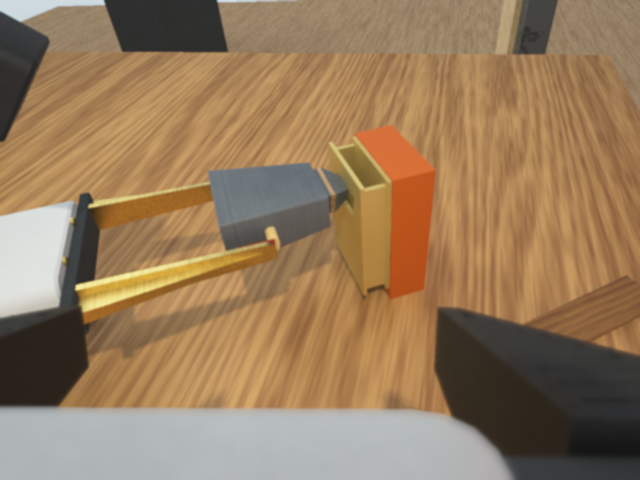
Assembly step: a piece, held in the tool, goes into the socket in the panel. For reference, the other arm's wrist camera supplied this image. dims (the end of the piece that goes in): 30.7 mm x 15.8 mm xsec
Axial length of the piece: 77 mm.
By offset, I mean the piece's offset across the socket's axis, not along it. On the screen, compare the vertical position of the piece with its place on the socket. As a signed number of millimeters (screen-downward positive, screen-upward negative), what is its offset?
-5 mm

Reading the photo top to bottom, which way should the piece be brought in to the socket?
Toward the bottom
